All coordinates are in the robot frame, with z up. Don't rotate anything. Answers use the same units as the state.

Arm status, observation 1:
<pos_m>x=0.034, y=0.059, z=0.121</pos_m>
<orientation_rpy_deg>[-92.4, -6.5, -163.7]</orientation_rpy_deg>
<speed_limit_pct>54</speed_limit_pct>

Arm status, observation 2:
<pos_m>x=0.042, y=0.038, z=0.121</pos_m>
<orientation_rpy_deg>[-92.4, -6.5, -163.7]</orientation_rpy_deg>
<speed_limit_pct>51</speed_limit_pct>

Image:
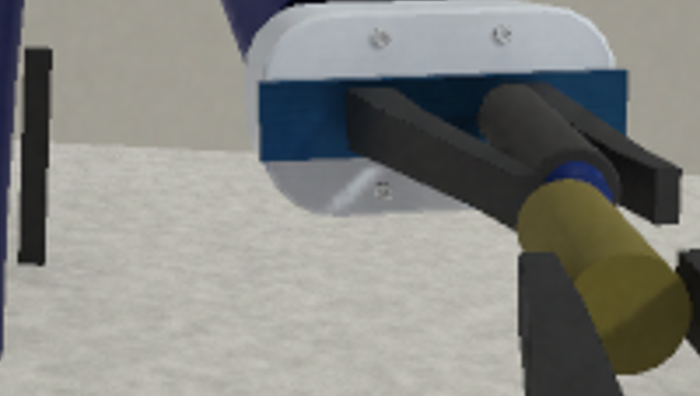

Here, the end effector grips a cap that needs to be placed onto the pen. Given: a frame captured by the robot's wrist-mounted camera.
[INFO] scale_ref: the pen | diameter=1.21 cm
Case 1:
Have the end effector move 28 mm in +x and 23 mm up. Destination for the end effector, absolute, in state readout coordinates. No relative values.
x=0.070, y=0.038, z=0.144
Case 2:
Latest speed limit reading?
51%
